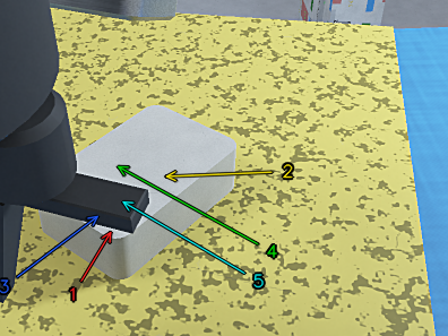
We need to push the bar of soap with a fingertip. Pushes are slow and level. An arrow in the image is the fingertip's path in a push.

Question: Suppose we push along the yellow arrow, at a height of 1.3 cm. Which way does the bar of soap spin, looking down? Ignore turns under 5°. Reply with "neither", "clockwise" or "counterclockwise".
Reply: counterclockwise
